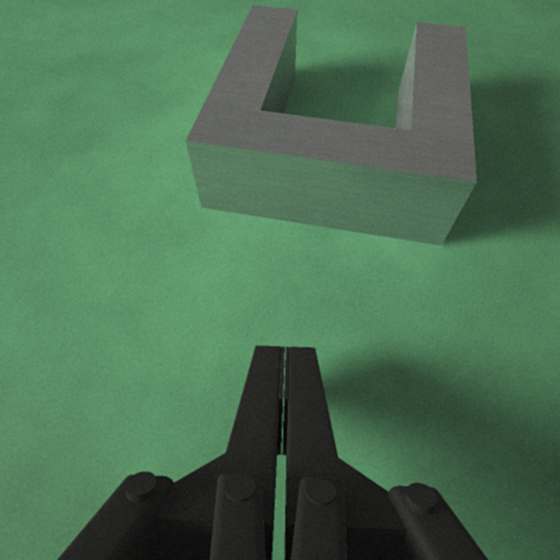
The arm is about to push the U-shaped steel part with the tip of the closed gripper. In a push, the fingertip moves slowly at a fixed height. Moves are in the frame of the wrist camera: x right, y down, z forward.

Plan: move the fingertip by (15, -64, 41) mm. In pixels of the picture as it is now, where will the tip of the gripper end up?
(323, 175)

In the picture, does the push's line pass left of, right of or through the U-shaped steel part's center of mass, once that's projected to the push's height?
Through it

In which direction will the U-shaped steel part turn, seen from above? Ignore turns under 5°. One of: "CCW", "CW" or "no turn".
no turn

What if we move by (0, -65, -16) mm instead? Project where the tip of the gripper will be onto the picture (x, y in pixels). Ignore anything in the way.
(285, 111)

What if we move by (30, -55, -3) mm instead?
(397, 167)
